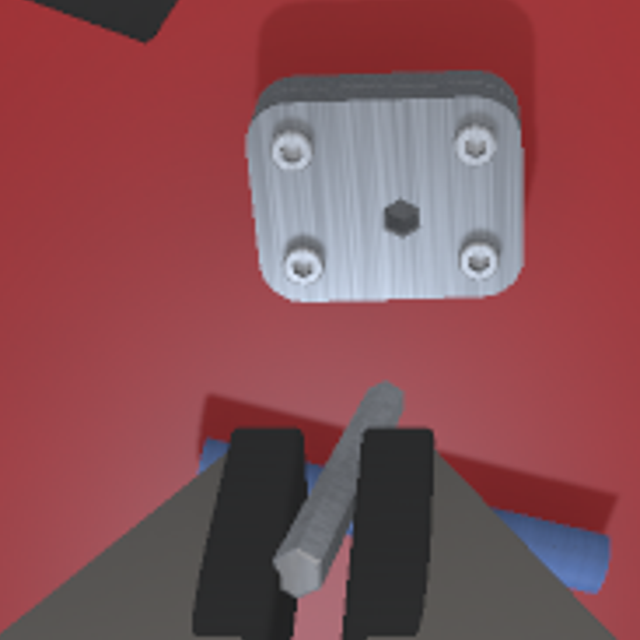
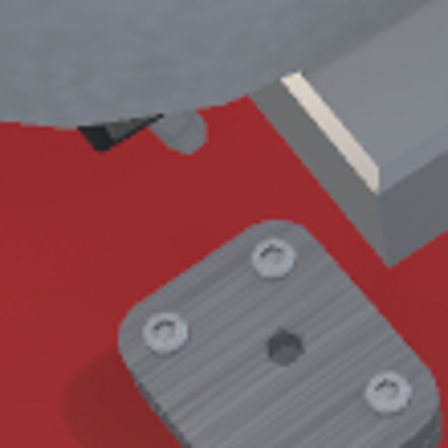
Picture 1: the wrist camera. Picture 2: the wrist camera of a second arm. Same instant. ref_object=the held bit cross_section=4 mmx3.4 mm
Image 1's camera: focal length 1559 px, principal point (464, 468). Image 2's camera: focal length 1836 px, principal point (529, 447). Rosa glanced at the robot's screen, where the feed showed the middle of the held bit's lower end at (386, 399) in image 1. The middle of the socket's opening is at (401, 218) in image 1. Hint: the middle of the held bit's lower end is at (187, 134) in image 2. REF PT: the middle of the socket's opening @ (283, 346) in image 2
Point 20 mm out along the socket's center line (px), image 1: (395, 295)
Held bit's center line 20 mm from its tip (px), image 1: (350, 470)
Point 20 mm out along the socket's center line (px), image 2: (257, 262)
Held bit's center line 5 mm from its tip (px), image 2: (169, 116)
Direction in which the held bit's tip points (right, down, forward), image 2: [0.14, 0.16, 0.98]
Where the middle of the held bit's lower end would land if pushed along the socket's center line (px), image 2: (263, 358)
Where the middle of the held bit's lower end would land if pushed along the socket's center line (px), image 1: (402, 198)
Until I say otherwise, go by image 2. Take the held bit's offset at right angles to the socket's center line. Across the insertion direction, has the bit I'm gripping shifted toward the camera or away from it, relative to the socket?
It has shifted toward the camera.
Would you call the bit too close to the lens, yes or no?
Yes
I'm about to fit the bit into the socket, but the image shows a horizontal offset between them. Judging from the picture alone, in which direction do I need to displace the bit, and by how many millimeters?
Right, 2.6 mm.
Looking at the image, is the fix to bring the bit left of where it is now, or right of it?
The fix is to bring it right.
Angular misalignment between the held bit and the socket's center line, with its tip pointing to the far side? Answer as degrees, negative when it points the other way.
10
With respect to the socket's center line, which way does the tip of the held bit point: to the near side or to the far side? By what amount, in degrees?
Far side, 10 degrees
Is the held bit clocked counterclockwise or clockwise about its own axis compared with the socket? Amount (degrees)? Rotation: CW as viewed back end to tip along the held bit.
Clockwise, 2 degrees
